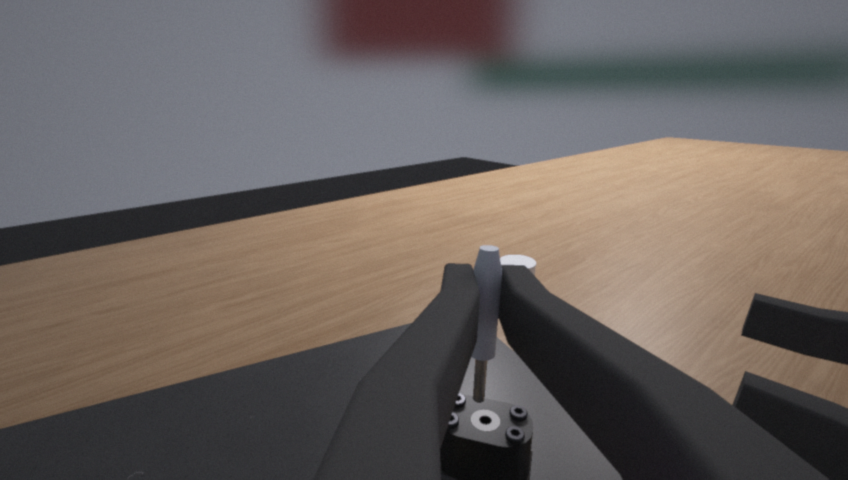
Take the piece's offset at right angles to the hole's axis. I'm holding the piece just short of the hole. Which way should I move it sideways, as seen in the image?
Right.
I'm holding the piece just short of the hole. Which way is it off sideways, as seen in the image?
Left.
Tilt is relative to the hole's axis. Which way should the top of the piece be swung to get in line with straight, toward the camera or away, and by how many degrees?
Toward the camera, 4°
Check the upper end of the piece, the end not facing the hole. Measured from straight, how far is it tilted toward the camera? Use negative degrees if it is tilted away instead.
-4°
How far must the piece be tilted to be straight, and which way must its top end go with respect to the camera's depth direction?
4 degrees, top end toward the camera
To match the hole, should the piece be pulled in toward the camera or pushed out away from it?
Pushed out
